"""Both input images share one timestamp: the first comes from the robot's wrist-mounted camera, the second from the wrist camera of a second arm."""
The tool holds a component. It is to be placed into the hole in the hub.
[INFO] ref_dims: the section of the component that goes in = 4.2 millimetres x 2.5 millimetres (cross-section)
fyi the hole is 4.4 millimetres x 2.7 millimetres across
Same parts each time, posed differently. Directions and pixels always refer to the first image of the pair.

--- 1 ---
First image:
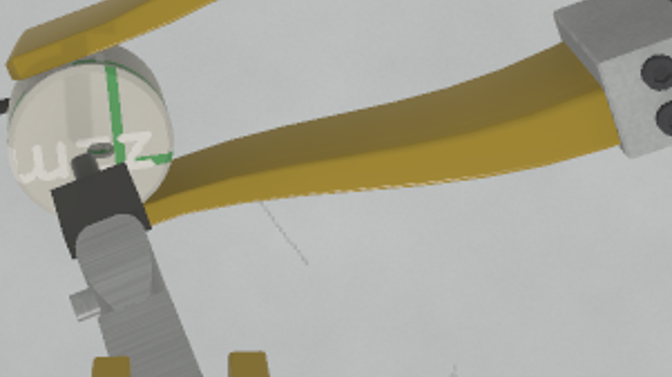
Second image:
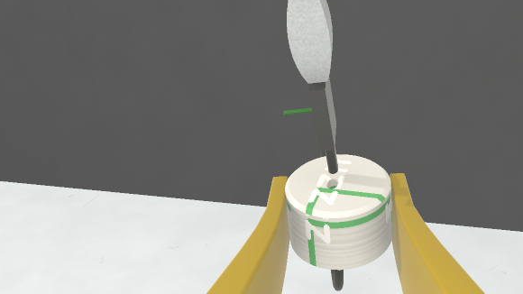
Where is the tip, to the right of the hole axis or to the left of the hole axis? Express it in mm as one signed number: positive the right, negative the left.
-3.1
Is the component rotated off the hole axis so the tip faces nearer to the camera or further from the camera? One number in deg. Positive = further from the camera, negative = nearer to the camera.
-3
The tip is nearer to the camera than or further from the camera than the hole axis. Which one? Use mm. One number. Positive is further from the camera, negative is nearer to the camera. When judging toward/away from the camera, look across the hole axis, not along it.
+0.4

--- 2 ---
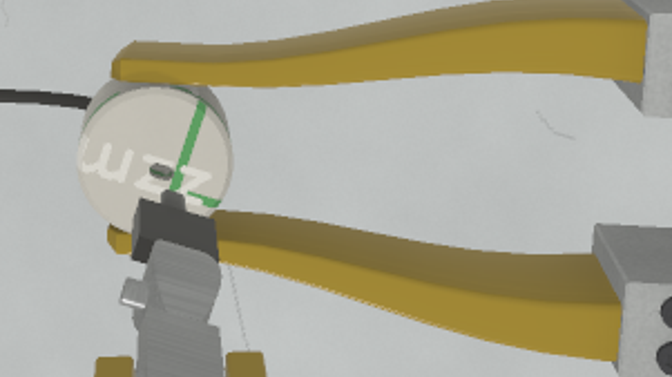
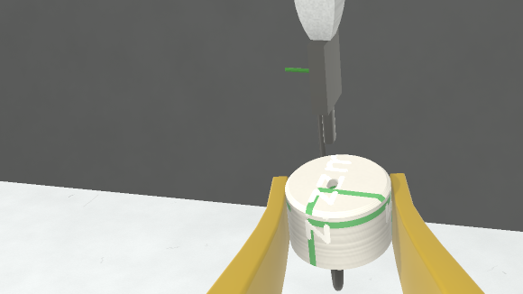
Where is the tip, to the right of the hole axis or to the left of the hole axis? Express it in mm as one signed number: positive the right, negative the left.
+1.8
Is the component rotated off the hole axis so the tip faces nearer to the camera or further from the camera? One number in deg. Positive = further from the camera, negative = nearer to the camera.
0
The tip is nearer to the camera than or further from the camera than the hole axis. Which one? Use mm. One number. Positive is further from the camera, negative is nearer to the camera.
-0.1
